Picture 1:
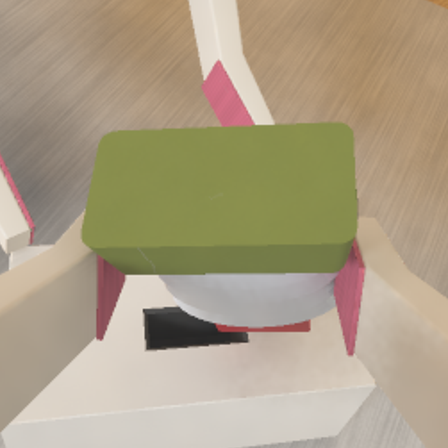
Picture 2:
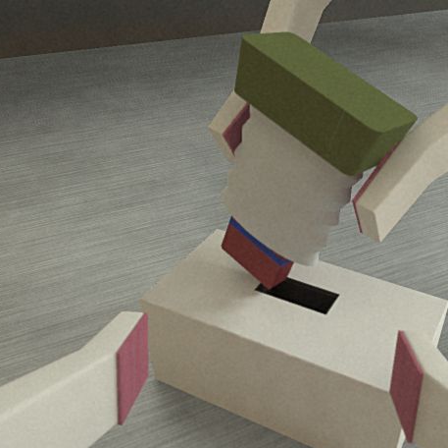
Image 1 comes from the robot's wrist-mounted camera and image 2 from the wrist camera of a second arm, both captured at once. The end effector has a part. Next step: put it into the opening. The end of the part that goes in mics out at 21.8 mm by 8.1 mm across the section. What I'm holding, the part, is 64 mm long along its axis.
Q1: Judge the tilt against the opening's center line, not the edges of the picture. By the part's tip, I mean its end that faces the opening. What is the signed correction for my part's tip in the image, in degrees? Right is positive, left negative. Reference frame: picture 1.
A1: -14°

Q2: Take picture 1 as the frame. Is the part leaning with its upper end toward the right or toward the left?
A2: Its upper end is leaning toward the left.

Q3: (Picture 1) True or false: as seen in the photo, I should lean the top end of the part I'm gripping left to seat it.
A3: False

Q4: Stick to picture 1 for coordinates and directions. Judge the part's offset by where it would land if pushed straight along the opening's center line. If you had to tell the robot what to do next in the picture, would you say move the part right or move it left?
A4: I'd say move it left.

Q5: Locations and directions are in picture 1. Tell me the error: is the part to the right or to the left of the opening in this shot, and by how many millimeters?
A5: To the right, 15.3 millimeters

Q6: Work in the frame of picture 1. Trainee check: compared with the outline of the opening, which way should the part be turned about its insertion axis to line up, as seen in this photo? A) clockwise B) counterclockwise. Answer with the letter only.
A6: B

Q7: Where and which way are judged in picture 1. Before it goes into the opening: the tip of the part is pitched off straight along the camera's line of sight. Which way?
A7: Away from the lens

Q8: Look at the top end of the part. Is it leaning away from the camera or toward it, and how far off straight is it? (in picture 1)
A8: Toward the camera, 12 degrees

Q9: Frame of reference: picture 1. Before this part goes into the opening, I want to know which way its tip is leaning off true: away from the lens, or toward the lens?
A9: Away from the lens

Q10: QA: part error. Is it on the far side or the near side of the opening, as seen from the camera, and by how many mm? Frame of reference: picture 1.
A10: Far side, 5.7 mm
